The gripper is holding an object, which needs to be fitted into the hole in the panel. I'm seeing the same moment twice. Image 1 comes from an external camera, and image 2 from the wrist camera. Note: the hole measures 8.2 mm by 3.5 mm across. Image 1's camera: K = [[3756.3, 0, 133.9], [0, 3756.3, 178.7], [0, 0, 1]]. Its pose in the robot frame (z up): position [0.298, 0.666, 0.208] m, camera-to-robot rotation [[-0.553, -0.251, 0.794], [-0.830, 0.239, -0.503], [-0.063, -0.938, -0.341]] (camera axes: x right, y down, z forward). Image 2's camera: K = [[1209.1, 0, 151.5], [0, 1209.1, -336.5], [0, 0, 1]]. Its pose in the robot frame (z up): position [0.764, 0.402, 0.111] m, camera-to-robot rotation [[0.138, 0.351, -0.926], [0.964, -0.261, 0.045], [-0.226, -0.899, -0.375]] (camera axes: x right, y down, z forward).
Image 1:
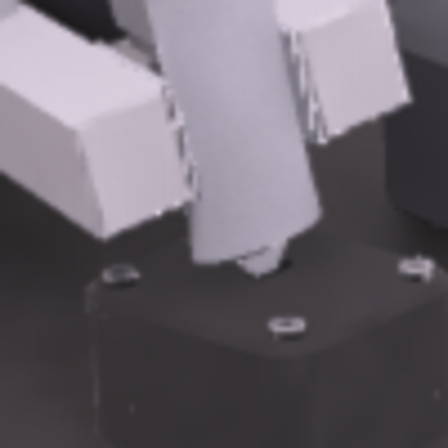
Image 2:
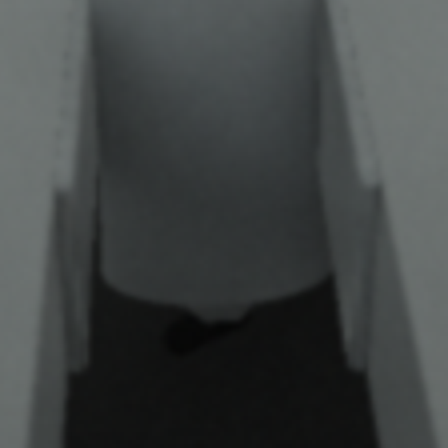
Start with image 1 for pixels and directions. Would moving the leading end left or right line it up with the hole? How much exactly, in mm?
Right, 0.9 mm
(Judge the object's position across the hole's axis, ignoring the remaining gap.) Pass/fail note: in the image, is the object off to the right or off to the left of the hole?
Off to the left
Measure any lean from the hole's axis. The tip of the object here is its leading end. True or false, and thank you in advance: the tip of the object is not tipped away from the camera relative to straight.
False
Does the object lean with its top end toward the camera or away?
toward
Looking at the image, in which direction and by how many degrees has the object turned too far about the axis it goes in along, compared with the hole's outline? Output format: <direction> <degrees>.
clockwise 20
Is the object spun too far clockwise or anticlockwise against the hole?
clockwise
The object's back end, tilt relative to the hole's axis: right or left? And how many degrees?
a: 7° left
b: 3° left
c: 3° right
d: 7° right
a
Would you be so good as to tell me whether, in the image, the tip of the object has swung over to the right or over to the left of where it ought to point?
It has swung 7° over to the right.
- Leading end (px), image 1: (263, 269)
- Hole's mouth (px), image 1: (270, 269)
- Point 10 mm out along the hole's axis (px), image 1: (266, 200)
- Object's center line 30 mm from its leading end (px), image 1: (225, 72)
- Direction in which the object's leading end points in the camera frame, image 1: [0.18, 0.88, 0.44]
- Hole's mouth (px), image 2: (207, 324)
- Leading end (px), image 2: (221, 312)
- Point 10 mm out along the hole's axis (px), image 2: (182, 238)
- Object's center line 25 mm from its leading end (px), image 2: (205, 68)
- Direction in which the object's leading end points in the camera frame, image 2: [0.07, 0.94, 0.34]
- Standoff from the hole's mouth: 0.4 mm
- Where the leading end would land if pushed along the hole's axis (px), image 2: (222, 316)
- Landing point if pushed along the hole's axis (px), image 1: (264, 272)
